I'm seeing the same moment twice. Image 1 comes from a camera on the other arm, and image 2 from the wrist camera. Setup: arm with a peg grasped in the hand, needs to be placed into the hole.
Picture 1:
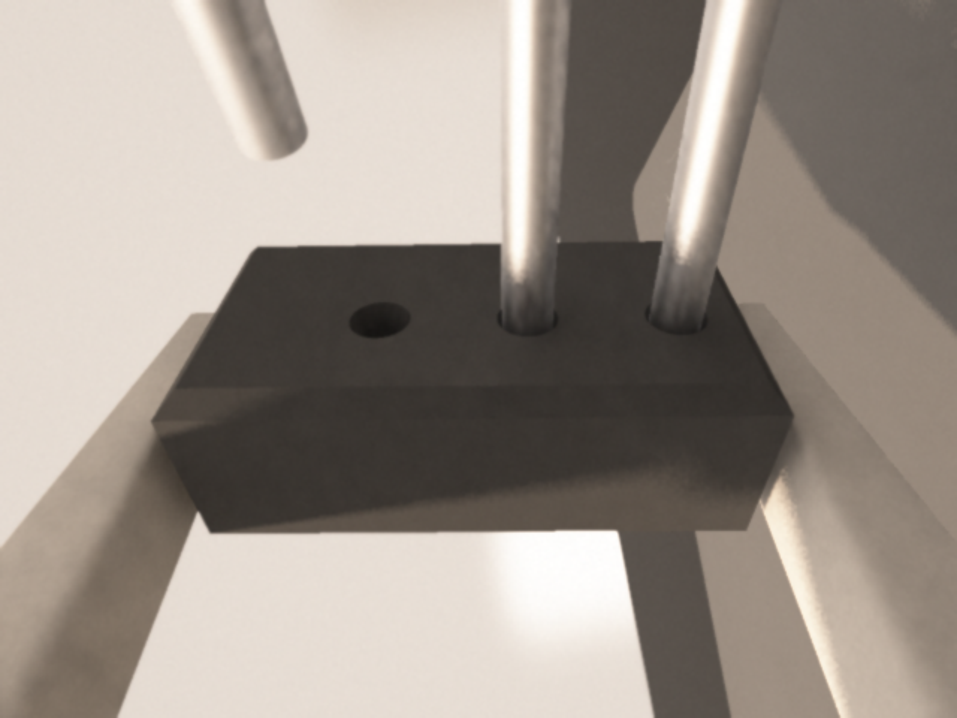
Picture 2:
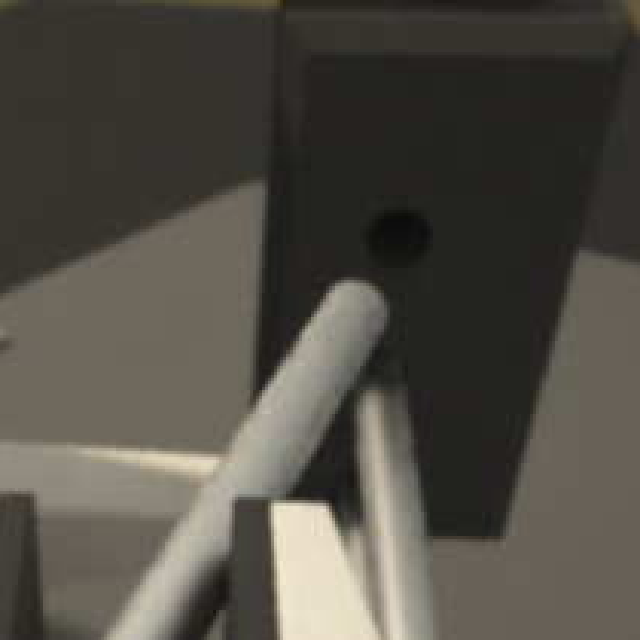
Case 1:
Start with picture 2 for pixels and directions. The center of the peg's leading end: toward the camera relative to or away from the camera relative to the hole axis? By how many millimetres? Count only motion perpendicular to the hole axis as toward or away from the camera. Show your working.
Picture 2: tip at (355, 311), hole at (397, 240)
Picture 1: tip at (273, 136), hole at (379, 319)
Let g be the gap along the axis, d the offset away from picture 2's camera, and s the offset to the right in picture 2
s ≈ -4.7 mm
In picture 2 it looks 5.2 mm out along the axis: 0.47 g + 0.88 d + 0.03 s = 5.2
In picture 1 it looks 15.8 mm out along the axis: 0.82 g + 0.58 s = 15.8
Solving: g = 22.6 mm, d = -6.0 mm
Final answer: Toward, 6.0 mm
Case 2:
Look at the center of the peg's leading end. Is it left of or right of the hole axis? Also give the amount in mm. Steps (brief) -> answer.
Tip at (355, 311), hole at (397, 240)
Gap along the axis ≈ 22.7 mm
Pushed straight in, it lands at (344, 194)
Its miss has a component of 47.5 px left
Scale that way ≈ 10.06 px/mm
Offset = 47.5 / 10.06 = 4.7 mm
Final answer: Left, 4.7 mm
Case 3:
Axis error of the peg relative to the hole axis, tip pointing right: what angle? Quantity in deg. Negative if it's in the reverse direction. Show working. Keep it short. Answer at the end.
Tip at (355, 311)
30 mm back along its center line: (237, 504)
If it were straight, that would be at (377, 528)
The difference has a component of 134.7 px left
At about 14.01 px/mm, that's 134.7 / 14.01 = 9.6 mm
Its rear end leans asin(9.6 / 30) = 19° that way, so its tip points right
Final answer: +19
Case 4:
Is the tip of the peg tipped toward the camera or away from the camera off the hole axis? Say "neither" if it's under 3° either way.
Away
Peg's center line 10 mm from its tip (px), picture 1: (223, 13)
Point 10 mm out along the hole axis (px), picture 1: (366, 239)
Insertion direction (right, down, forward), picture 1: [0.02, 0.76, 0.65]
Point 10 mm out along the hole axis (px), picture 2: (405, 288)
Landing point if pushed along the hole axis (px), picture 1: (326, 354)
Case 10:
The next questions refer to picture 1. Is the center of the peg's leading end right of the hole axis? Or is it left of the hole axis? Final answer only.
Left
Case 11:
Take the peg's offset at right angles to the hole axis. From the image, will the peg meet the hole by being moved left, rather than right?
No
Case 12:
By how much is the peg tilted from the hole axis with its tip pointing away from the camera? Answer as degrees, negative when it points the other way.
+19
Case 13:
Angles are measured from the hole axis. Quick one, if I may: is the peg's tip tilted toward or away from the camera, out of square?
Away
